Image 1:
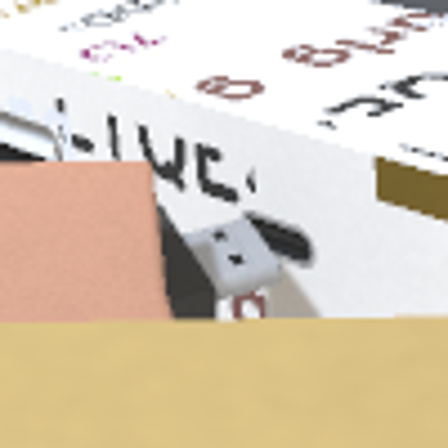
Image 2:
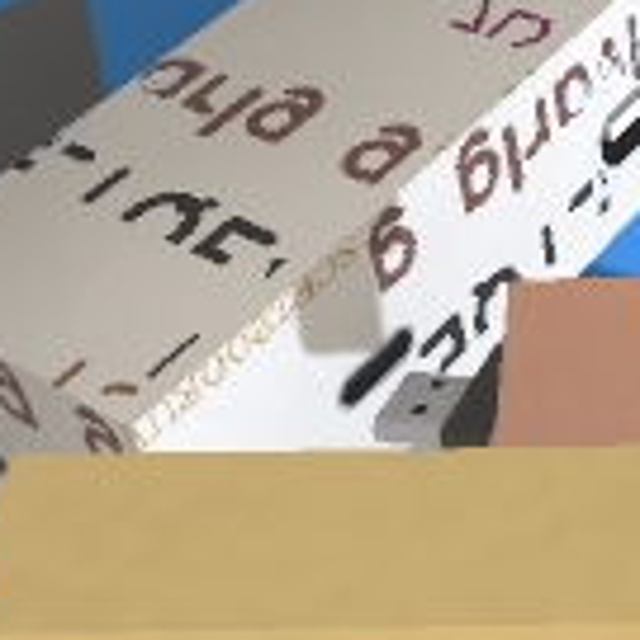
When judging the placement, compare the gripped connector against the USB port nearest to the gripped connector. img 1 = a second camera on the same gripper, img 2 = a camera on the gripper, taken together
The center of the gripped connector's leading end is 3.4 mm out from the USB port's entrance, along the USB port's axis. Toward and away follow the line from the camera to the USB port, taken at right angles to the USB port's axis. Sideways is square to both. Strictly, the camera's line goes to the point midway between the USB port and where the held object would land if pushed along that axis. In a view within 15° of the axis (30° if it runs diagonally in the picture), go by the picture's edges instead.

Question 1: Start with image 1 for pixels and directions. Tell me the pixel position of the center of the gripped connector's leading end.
[264, 249]
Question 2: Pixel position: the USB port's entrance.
[276, 239]
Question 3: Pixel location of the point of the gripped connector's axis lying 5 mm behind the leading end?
[210, 264]
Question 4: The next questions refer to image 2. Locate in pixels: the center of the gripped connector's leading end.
[392, 405]
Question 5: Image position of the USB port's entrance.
[377, 367]
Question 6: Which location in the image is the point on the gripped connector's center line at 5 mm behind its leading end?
[449, 411]
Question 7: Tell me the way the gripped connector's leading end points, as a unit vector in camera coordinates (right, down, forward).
[-0.96, -0.05, 0.28]
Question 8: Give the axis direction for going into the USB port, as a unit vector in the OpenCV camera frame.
[-0.81, -0.29, 0.50]
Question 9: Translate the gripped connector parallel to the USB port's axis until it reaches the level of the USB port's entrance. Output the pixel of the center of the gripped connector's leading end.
[361, 390]
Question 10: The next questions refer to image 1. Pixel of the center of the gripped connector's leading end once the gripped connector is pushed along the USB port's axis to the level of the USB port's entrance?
[293, 236]
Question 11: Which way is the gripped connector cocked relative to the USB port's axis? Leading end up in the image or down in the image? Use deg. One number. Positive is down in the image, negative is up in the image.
8
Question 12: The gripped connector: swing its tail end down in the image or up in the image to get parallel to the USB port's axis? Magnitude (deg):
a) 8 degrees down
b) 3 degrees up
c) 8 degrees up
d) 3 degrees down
a
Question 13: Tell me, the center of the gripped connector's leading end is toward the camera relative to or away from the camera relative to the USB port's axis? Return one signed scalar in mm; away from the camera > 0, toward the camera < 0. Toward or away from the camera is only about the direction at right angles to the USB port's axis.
-2.3
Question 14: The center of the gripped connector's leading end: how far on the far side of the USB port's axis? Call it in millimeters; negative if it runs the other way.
-2.3
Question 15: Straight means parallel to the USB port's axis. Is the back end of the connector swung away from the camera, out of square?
Yes
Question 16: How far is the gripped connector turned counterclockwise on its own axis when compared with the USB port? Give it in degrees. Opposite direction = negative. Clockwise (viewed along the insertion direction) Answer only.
-13
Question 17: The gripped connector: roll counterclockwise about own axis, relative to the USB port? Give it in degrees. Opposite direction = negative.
-13
